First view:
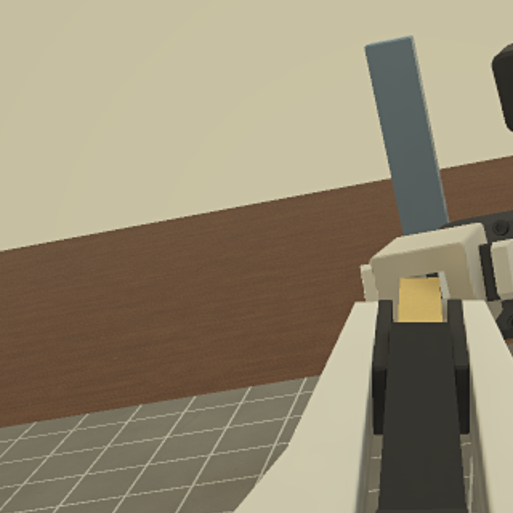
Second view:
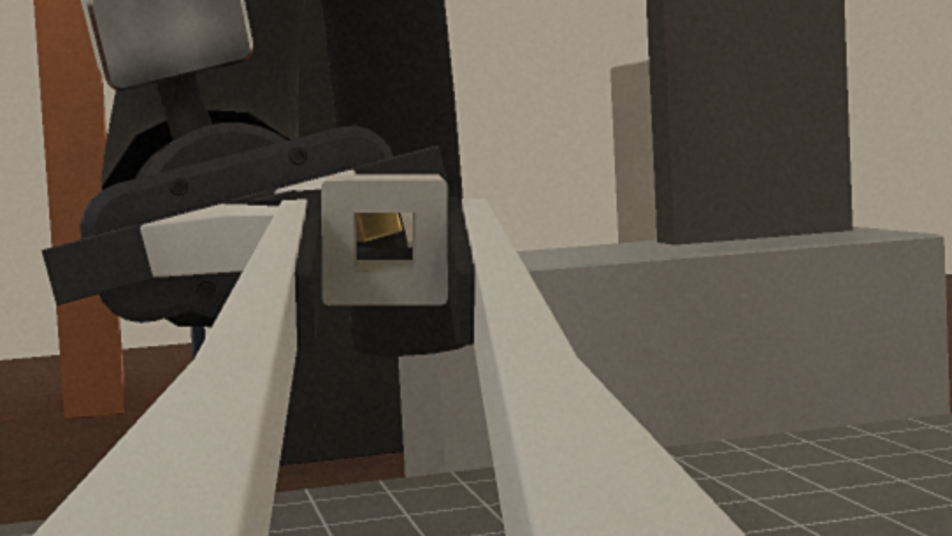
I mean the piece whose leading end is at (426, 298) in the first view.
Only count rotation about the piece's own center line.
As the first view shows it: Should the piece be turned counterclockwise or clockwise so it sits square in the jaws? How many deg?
0 degrees
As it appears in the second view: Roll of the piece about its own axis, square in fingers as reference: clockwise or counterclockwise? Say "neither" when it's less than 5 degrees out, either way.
neither
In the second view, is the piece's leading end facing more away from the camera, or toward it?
Away
